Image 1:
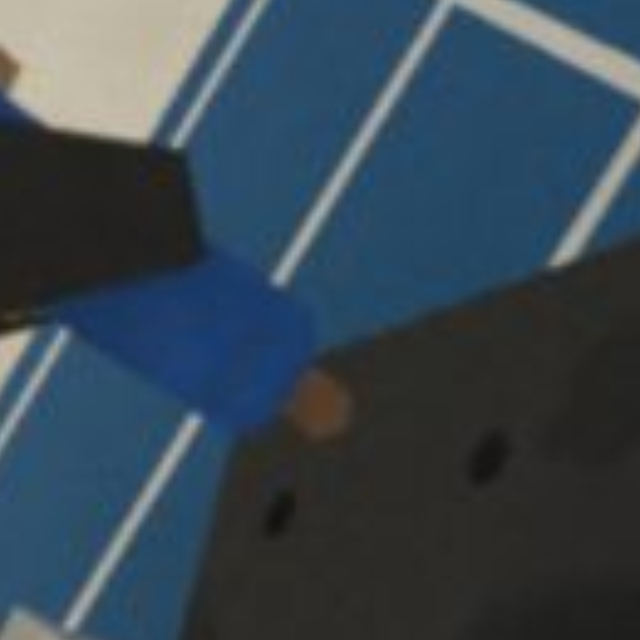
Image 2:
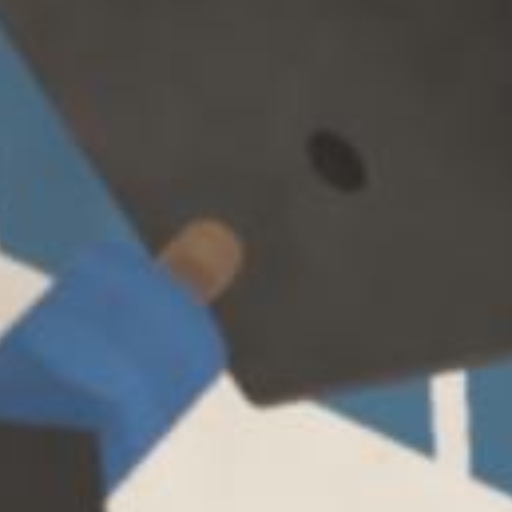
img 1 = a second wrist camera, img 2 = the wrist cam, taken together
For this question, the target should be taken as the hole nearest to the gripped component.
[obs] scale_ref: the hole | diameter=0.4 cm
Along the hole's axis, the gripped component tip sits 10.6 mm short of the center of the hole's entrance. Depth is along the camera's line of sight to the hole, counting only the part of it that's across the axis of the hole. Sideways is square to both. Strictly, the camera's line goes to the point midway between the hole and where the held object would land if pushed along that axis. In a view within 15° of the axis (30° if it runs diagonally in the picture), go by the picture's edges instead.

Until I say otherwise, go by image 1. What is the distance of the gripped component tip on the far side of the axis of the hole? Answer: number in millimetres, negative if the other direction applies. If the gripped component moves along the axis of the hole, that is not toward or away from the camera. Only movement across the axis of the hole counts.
1
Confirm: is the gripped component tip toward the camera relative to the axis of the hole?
no
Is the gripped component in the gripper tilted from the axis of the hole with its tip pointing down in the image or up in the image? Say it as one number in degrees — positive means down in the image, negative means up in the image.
6
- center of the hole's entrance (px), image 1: (488, 457)
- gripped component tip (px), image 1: (338, 417)
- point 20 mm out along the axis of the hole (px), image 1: (241, 330)
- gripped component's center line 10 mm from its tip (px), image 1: (220, 338)
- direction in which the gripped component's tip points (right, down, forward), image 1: [0.78, 0.54, 0.32]
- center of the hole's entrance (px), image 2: (336, 162)
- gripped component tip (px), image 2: (221, 240)
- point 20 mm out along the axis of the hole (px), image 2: (99, 369)
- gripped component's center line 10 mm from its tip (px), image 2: (103, 364)
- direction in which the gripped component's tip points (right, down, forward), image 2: [0.64, -0.66, 0.40]
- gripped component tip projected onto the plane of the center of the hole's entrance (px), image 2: (344, 133)
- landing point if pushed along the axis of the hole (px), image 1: (465, 482)
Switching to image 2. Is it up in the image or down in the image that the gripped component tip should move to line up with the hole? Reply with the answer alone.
down
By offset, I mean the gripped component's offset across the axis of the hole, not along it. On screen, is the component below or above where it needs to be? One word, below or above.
above
